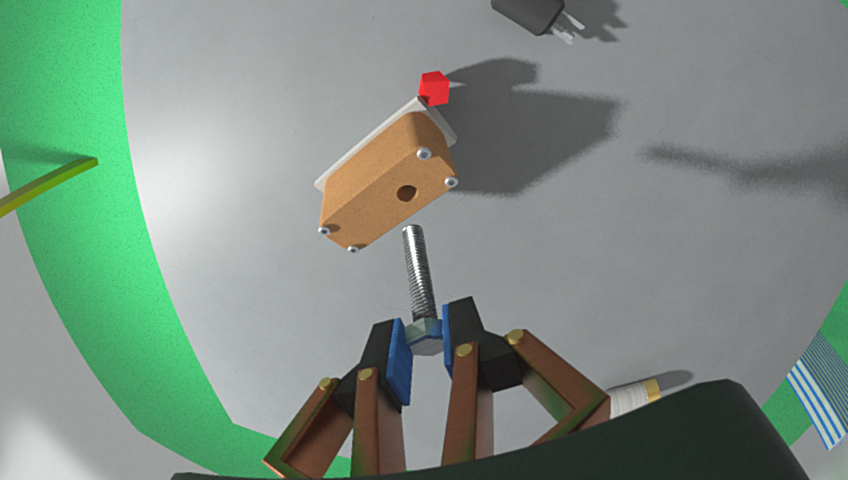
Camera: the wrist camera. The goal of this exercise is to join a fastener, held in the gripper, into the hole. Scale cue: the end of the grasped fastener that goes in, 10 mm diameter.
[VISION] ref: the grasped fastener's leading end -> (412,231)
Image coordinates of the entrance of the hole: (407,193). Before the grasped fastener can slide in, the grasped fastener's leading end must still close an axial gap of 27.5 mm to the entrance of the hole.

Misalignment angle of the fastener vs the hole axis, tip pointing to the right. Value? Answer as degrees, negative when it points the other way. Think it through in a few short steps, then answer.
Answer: Tip at (412,231)
50 mm back along its center line: (426,323)
If it were straight, that would be at (426,323)
The difference has a component of 0.4 px to the left
At about 2.63 px/mm, that's 0.4 / 2.63 = 0.2 mm
Its tail end leans asin(0.2 / 50) = 0° that way
So: 0
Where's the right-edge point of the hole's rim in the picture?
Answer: (418,192)
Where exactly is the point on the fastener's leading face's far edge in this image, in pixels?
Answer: (413,237)
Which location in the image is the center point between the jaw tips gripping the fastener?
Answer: (427,325)
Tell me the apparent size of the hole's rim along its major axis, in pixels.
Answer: 22 px
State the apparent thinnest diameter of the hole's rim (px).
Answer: 17 px
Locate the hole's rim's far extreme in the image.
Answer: (408,201)
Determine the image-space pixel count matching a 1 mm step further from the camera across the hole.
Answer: 1.5
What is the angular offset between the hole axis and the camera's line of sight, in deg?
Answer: 39°
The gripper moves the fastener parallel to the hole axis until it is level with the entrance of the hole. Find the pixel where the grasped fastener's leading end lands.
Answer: (407,194)
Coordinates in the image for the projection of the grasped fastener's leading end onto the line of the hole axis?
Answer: (412,230)
